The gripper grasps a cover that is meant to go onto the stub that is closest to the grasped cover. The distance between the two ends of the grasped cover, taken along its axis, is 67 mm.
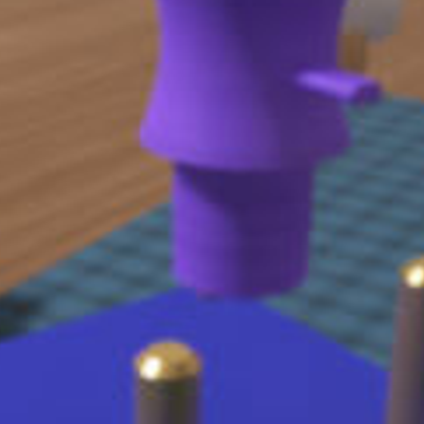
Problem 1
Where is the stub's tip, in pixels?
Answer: [168, 352]
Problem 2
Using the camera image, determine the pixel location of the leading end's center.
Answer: [239, 272]
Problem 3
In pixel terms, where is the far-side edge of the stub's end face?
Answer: [169, 342]
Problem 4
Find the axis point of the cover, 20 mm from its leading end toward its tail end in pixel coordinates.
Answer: [246, 104]
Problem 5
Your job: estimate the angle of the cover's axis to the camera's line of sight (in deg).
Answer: 67°
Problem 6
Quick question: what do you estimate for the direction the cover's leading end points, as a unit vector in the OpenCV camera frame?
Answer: [0.01, 0.89, 0.46]
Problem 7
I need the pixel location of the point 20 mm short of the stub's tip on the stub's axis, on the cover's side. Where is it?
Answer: [170, 198]
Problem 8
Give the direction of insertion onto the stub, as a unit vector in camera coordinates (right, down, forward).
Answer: [0.01, 0.88, 0.48]
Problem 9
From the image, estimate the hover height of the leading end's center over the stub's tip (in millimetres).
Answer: 11.5 mm
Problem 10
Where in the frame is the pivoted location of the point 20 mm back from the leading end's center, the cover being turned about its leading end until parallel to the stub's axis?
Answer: [246, 105]
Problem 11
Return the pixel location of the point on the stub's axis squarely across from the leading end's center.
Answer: [169, 266]
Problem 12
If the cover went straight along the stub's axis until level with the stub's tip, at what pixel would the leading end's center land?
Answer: [236, 359]
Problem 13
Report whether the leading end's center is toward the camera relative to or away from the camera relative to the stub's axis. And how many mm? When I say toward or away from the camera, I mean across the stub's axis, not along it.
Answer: toward, 1.4 mm
